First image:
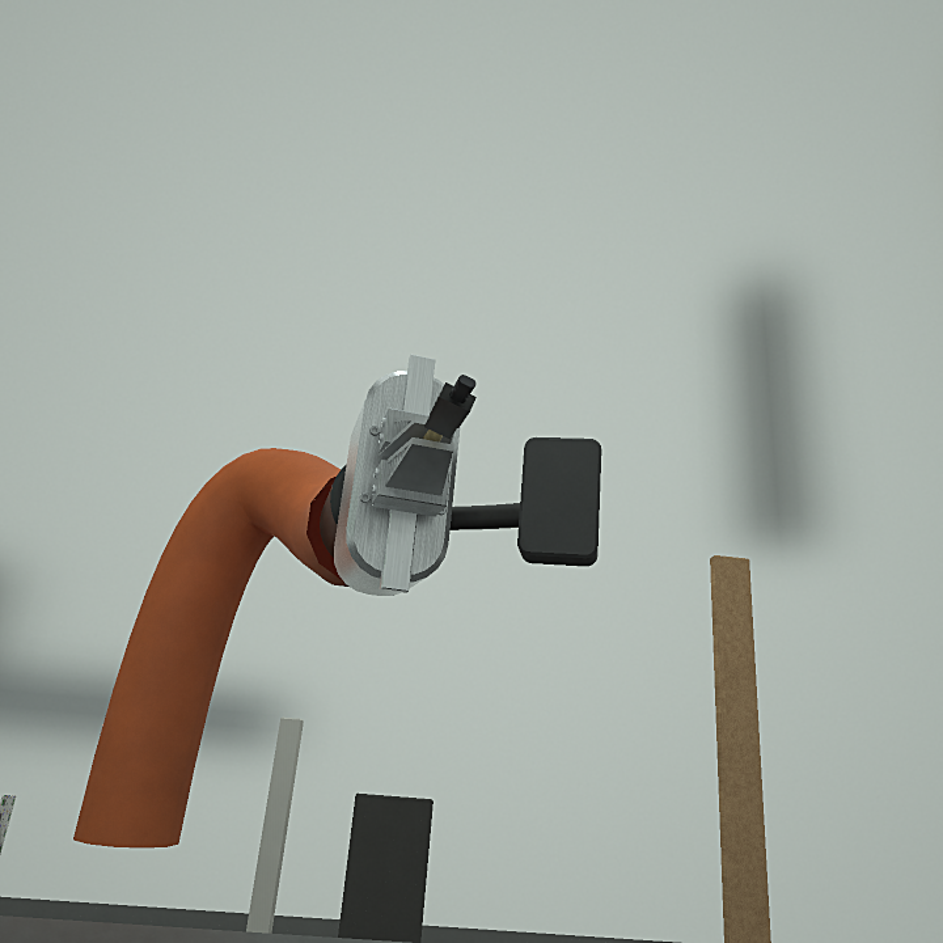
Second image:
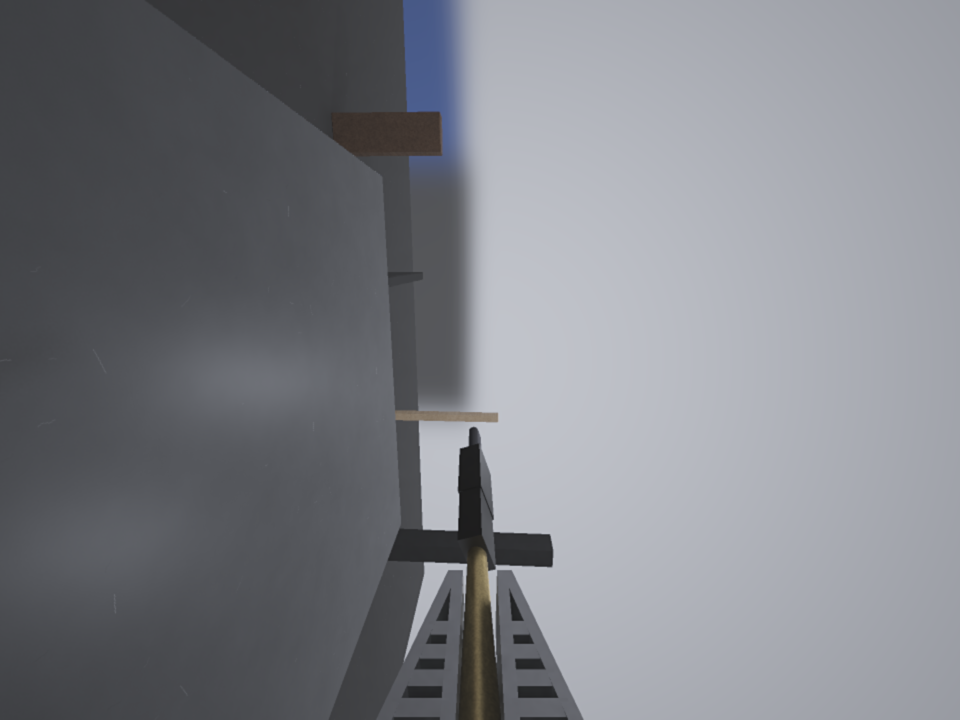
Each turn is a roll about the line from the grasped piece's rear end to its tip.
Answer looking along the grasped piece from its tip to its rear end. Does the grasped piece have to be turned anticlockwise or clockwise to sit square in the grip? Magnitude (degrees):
Anticlockwise, 17°

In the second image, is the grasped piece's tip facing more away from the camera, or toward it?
Away

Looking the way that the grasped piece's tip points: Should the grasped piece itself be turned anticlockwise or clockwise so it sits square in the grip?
Clockwise

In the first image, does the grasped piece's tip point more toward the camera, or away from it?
Toward
